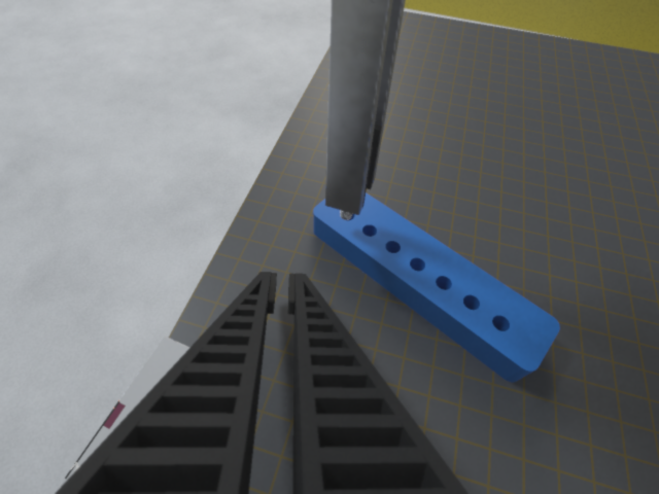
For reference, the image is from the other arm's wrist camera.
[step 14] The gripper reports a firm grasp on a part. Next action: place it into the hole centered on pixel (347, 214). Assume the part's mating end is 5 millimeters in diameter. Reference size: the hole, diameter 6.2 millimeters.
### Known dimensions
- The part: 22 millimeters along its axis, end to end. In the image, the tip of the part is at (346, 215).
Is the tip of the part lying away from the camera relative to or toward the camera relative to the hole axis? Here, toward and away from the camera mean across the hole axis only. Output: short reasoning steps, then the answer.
Tip at (346, 215), hole at (347, 214)
Gap along the axis ≈ 8.2 mm
Pushed straight in, it lands at (344, 227)
Its miss has a component of 12.8 px toward the camera
Scale that way ≈ 1.84 px/mm
Offset = 12.8 / 1.84 = 7.0 mm
=> Toward
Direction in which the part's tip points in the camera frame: [-0.04, 0.48, 0.88]
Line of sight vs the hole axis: 39°
